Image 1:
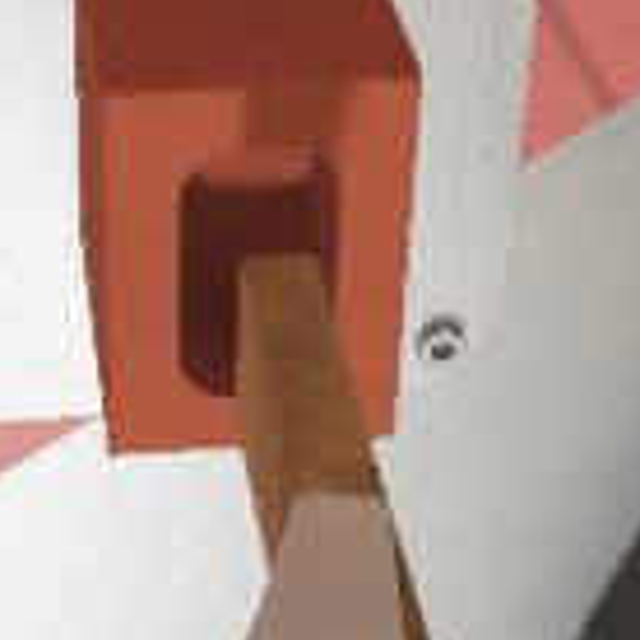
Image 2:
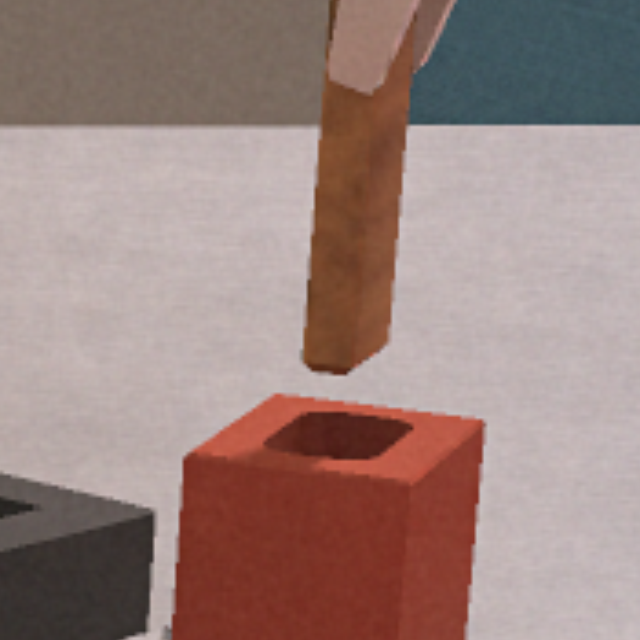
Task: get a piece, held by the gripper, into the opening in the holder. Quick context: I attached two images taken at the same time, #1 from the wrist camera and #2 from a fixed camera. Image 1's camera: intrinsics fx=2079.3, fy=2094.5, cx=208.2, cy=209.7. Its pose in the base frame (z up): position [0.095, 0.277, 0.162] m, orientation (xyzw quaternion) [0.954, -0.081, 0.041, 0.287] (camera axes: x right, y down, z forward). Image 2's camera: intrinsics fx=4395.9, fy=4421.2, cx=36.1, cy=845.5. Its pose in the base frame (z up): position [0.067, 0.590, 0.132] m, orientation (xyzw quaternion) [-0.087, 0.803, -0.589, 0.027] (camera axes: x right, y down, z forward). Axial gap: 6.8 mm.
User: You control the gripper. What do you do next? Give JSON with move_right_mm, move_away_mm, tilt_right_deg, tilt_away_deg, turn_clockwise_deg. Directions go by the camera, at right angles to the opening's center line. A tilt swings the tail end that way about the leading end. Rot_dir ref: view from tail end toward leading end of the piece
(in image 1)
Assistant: {"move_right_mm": 0.0, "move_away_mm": 0.0, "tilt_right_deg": 0, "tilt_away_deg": 0, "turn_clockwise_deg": 0}

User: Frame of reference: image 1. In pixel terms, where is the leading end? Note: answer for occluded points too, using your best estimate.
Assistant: [273, 336]

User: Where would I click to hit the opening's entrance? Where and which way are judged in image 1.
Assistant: [258, 277]

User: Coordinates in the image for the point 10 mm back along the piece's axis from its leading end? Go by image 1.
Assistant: [298, 433]

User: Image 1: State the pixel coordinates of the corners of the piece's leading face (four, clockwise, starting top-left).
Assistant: [251, 258], [301, 255], [294, 410], [247, 413]

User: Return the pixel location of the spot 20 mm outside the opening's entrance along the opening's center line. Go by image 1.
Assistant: [306, 468]

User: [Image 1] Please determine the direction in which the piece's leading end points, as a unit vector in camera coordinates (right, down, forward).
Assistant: [-0.12, -0.54, 0.83]

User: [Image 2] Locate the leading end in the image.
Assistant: [345, 362]

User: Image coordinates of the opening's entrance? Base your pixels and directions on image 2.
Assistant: [339, 435]

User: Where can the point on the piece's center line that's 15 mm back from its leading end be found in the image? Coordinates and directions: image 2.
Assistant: [358, 197]

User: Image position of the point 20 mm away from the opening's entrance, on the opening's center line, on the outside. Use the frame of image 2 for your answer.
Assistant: [356, 217]

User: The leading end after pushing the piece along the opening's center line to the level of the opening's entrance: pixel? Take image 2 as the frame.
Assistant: [339, 435]

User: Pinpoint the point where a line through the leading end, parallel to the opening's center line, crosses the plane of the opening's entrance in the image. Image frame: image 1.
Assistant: [258, 277]

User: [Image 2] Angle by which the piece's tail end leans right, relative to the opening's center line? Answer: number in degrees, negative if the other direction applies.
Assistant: 0
